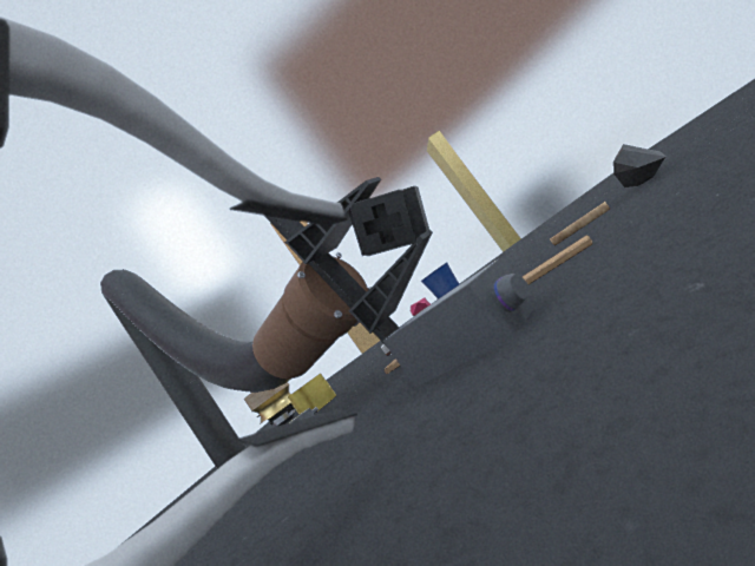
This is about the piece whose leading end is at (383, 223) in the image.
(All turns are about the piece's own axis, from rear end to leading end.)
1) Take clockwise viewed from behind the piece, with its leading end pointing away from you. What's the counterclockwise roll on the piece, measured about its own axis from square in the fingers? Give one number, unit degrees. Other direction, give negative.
29
